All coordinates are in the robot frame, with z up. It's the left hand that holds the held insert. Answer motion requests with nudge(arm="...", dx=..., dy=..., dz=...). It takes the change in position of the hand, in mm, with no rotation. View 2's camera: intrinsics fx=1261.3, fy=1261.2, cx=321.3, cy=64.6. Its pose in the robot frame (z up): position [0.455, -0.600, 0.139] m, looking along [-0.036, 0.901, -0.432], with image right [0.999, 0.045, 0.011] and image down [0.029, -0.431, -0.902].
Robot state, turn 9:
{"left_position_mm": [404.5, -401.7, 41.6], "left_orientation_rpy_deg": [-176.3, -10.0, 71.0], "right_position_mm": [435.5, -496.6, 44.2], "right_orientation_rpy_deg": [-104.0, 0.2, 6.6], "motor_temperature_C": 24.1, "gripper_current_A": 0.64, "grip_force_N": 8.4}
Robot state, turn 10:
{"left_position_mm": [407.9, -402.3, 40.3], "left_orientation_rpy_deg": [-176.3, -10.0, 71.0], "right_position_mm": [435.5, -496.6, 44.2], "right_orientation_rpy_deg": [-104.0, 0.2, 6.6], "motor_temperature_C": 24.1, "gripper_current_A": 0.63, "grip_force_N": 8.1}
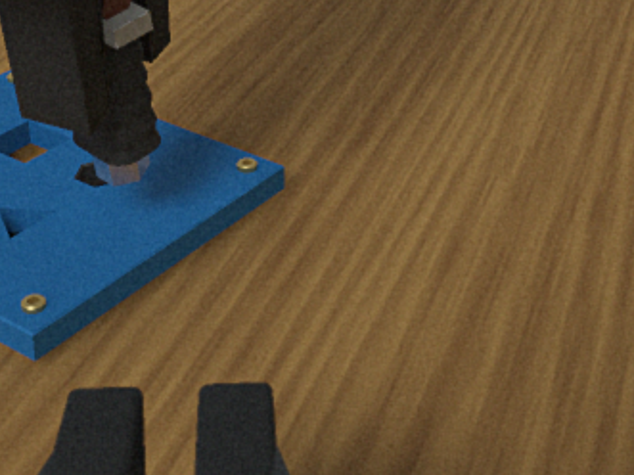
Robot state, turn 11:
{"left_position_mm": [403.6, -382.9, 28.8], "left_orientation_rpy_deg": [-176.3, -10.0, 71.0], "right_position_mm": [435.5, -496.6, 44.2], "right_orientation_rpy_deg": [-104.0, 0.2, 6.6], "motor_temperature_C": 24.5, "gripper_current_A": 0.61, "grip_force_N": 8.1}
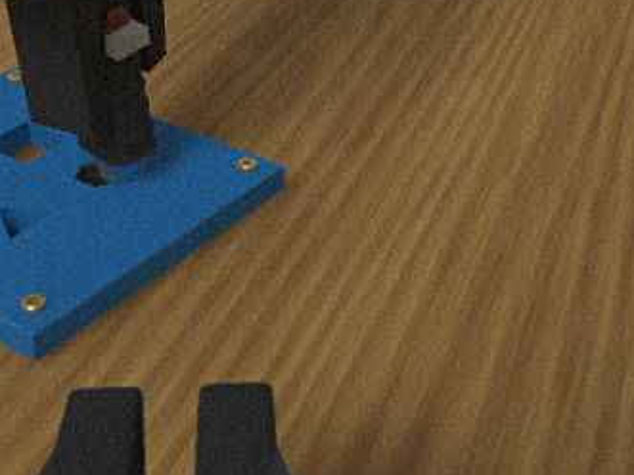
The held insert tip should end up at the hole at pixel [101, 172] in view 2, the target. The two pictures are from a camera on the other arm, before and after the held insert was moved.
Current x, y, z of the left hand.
[403.6, -382.9, 28.8]
